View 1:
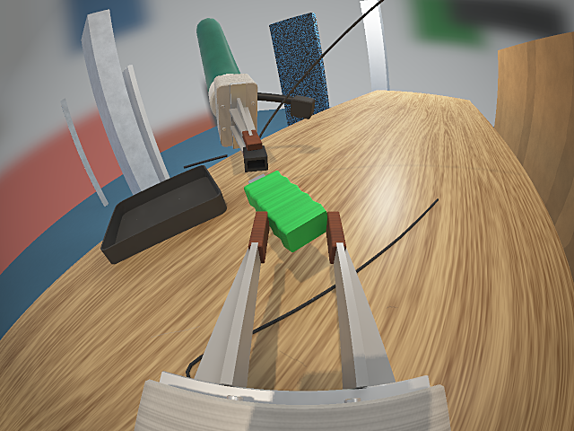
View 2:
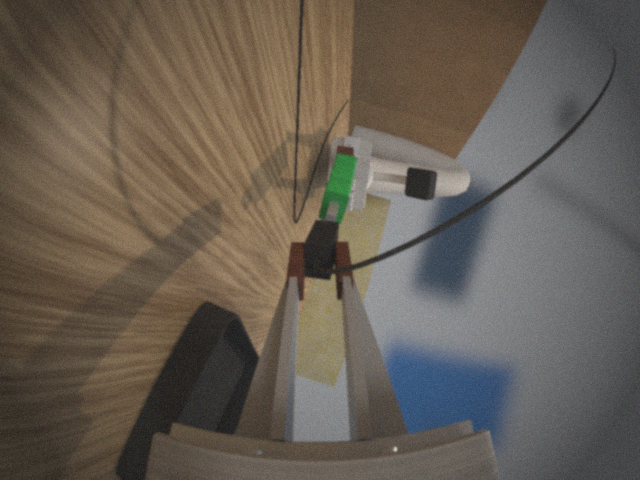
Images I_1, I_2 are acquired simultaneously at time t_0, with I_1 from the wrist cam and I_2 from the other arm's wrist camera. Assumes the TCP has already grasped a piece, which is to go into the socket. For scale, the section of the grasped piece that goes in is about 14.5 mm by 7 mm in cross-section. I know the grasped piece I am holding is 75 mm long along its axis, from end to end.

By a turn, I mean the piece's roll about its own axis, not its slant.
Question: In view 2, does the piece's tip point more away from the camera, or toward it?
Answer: Toward
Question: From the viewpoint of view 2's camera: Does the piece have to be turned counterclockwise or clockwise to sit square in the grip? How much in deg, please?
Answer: 11° counterclockwise
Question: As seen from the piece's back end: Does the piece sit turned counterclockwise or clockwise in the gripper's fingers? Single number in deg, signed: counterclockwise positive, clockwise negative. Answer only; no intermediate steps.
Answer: 11
